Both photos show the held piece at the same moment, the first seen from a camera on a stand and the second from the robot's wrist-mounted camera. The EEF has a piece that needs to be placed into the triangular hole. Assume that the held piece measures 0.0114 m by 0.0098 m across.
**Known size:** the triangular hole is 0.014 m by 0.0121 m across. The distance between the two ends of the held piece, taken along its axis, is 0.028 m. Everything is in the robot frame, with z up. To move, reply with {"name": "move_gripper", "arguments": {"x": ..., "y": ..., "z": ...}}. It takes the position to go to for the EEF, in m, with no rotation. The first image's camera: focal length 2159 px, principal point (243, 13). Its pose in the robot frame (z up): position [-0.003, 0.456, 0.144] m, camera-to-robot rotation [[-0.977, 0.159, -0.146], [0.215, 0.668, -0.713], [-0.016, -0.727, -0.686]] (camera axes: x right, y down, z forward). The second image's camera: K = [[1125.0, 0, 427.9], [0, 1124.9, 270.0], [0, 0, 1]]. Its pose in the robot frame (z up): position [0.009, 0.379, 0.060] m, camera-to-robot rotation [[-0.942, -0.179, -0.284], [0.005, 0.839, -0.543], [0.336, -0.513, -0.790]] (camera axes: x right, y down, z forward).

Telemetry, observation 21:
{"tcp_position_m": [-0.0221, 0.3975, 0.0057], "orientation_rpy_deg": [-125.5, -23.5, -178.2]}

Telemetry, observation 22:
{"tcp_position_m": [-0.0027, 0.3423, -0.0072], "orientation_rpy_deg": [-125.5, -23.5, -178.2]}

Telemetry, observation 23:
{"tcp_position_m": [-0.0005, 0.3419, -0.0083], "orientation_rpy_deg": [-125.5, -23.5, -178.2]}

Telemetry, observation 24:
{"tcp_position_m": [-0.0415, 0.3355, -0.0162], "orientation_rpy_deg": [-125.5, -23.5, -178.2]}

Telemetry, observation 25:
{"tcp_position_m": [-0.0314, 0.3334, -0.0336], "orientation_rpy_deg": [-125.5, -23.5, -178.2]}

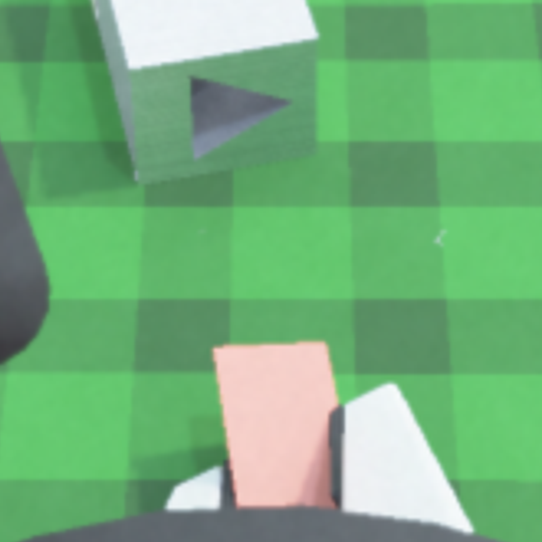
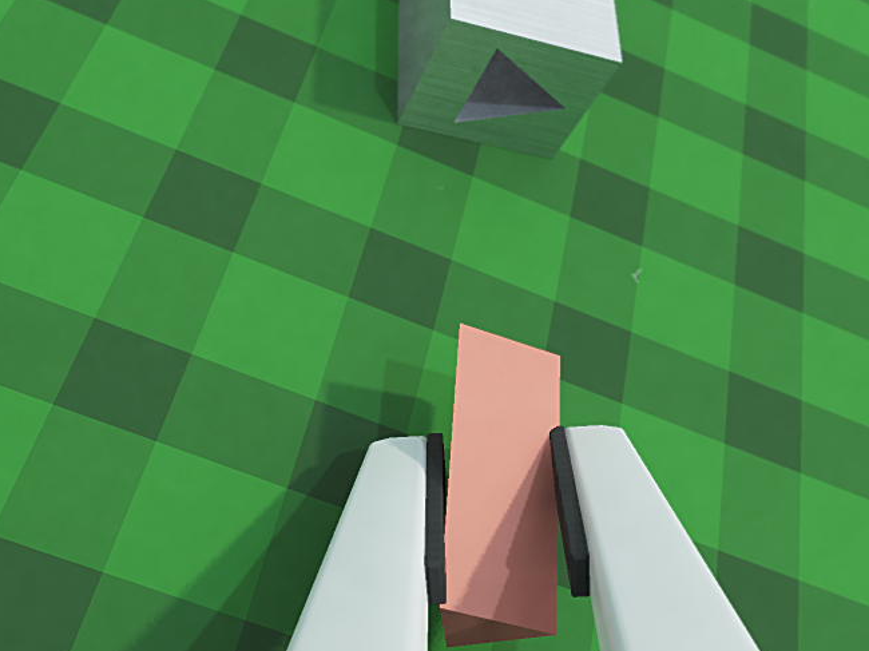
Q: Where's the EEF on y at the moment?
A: 0.3334
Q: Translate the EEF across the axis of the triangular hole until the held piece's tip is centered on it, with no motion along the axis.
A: {"name": "move_gripper", "arguments": {"x": -0.0353, "y": 0.3334, "z": -0.0358}}
